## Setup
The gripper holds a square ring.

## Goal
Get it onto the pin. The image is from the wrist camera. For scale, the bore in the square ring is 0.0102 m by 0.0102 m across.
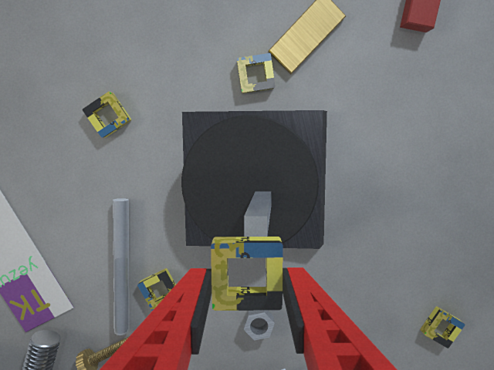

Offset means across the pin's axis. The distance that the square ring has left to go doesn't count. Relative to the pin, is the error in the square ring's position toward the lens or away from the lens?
Away from the lens
